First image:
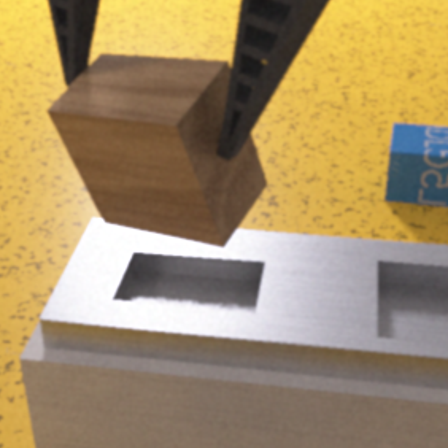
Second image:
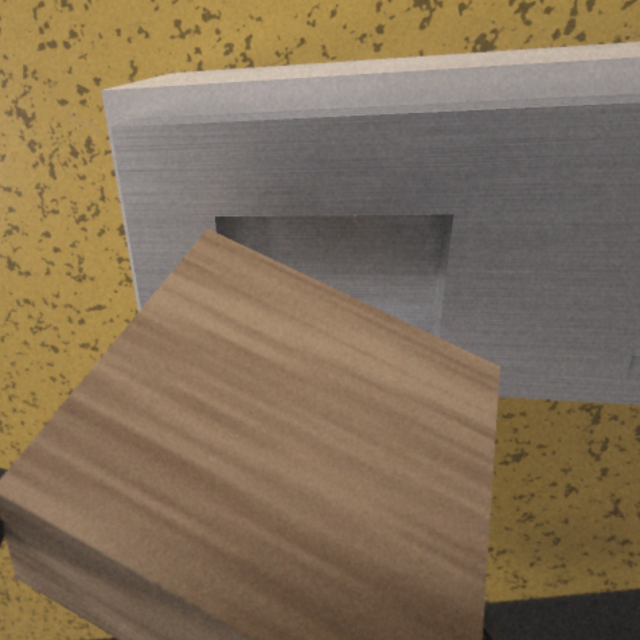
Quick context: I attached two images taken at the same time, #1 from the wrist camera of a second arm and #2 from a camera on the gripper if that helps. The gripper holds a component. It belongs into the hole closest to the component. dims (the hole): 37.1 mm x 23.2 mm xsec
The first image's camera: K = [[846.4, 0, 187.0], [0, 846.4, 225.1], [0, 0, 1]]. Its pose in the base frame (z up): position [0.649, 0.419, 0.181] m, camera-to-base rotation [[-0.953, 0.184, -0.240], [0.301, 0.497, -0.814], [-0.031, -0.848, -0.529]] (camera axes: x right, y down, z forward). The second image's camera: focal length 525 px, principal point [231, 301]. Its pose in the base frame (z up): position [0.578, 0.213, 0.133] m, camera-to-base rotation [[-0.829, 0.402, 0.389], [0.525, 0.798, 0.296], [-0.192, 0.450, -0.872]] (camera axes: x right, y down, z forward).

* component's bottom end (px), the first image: [184, 204]
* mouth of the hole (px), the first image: [190, 280]
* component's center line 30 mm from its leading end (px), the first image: [144, 108]
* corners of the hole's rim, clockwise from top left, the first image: [132, 250], [265, 261], [255, 313], [110, 300]
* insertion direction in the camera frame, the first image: [0.03, 0.85, 0.53]
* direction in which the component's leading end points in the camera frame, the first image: [0.30, 0.71, 0.64]
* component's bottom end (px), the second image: [315, 352]
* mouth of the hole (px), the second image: [328, 282]
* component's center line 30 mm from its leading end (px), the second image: [221, 575]
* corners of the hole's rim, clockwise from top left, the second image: [214, 216], [453, 214], [437, 345], [225, 337]
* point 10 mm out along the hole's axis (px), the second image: [326, 309]
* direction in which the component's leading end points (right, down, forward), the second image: [0.40, -0.61, 0.69]
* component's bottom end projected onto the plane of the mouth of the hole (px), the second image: [322, 280]
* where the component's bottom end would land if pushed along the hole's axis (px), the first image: [187, 279]

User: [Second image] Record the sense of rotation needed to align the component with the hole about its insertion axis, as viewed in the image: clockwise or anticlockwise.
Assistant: anticlockwise

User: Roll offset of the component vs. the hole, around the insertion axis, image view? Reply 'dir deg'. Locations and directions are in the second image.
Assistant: cw 22

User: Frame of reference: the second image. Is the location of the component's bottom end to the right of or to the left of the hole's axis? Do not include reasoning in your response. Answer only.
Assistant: left

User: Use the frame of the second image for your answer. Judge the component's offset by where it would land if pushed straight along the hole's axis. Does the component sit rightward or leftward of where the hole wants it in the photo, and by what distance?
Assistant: Leftward, 1.0 mm

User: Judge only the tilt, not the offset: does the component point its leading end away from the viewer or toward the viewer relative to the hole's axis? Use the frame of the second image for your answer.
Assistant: toward

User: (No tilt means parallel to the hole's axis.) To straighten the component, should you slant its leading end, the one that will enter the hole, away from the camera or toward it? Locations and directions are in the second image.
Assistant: away

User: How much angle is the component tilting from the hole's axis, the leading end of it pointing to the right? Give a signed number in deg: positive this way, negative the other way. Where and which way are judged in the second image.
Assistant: 13

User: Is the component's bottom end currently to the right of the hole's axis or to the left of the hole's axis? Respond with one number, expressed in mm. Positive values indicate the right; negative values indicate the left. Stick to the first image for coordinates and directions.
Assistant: -0.8

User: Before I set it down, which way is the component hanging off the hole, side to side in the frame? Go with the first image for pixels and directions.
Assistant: Left
